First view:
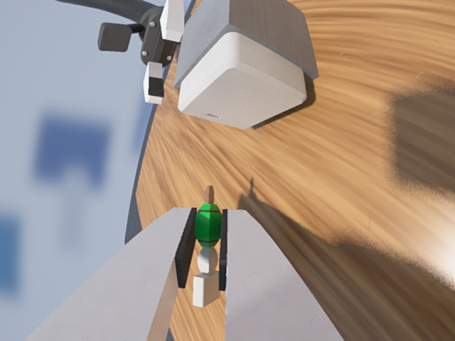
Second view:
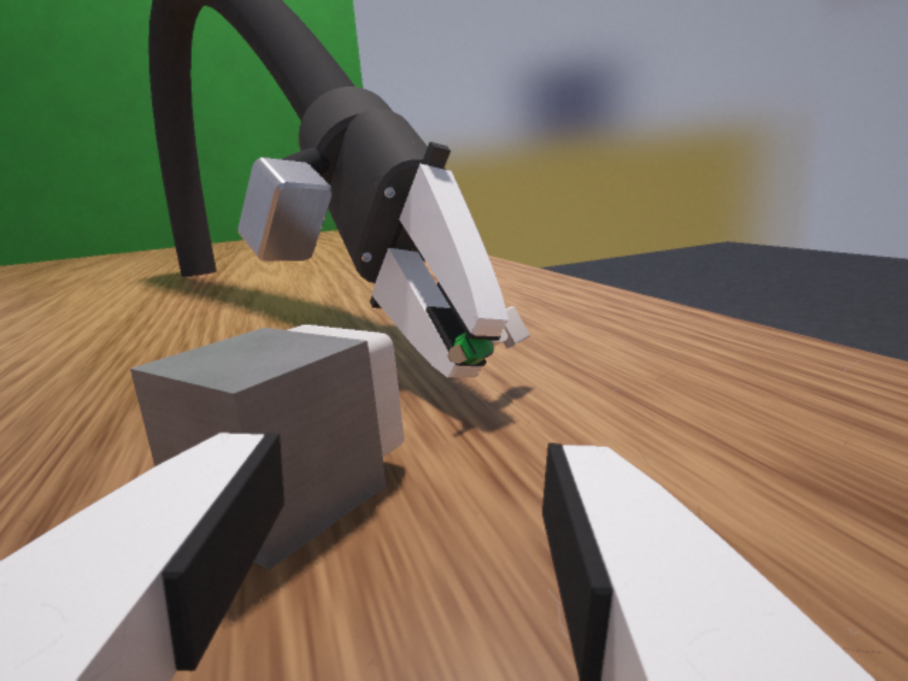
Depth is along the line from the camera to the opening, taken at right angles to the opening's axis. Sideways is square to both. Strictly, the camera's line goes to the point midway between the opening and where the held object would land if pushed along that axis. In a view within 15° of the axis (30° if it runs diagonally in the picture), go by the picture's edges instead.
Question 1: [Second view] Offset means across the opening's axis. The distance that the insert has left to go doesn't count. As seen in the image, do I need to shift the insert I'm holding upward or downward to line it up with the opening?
upward

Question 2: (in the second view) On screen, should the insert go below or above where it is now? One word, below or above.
above

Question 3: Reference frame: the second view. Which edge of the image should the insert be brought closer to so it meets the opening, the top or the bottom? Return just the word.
top

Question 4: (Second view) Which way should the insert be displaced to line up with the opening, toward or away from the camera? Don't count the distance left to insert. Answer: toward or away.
away

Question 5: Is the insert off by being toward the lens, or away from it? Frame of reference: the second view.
Toward the lens, 2 mm.
